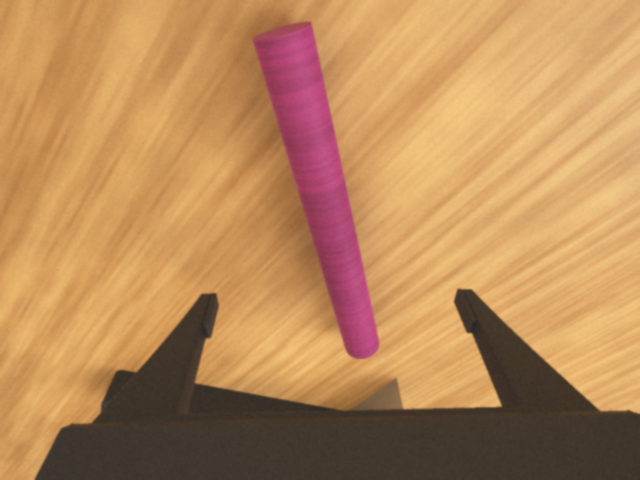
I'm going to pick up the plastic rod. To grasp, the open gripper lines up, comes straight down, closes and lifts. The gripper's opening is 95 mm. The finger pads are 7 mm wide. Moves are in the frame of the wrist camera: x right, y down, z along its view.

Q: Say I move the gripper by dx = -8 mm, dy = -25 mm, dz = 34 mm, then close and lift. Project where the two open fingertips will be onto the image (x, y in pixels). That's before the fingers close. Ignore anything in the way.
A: (220, 237) and (414, 234)

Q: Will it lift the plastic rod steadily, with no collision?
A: Yes

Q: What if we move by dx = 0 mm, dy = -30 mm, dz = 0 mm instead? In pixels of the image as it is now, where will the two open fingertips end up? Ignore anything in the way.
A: (218, 223) and (455, 220)

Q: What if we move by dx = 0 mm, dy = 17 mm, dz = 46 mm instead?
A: (241, 318) and (424, 314)
